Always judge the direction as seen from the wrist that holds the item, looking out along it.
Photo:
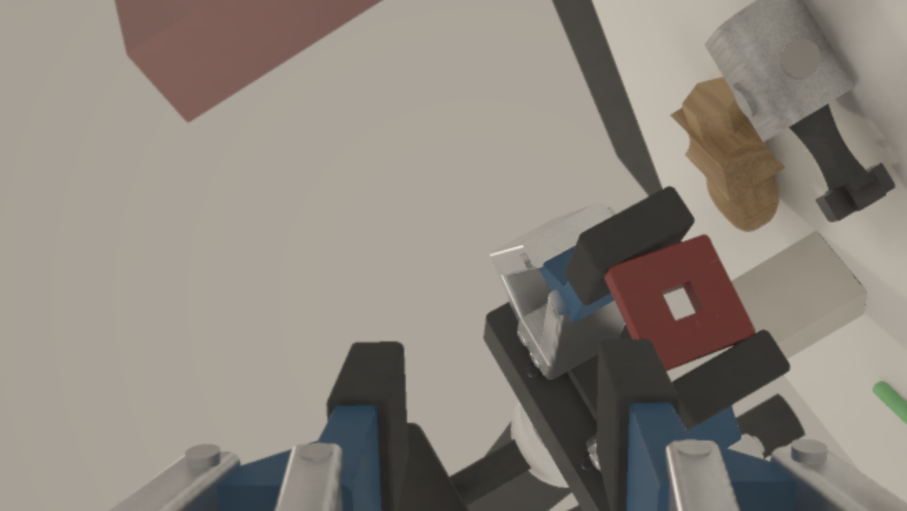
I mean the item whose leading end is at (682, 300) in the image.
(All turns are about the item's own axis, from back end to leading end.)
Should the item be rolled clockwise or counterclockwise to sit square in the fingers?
Clockwise
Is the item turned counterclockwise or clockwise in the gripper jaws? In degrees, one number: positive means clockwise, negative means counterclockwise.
-8
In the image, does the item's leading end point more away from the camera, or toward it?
Toward
